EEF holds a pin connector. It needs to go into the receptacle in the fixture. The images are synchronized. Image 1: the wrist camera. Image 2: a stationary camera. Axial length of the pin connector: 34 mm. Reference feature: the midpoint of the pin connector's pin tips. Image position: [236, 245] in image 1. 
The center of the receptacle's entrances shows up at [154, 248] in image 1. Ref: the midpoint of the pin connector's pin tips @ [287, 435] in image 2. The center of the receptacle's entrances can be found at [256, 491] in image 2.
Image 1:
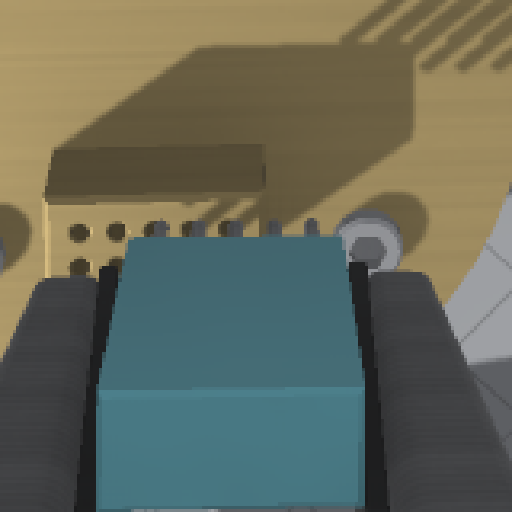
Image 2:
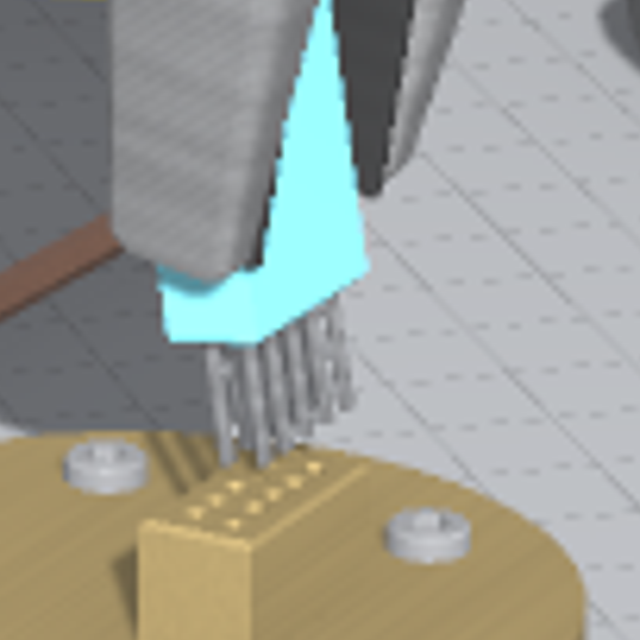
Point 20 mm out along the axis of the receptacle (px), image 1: [139, 414]
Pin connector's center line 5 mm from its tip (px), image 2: [276, 355]
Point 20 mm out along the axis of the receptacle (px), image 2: [262, 169]
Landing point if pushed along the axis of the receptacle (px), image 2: [287, 459]
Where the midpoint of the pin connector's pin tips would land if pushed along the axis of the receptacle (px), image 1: [236, 234]
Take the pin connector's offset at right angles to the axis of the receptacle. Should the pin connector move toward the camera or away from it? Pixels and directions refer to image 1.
away
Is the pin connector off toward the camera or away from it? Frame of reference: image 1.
toward
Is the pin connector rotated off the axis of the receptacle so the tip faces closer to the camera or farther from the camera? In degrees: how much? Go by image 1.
Farther, 10°
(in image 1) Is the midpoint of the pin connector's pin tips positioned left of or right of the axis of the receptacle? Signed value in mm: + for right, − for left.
+6
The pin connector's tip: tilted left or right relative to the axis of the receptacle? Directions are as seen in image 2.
Right
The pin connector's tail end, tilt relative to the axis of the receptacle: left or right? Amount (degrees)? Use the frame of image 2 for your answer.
Left, 9°
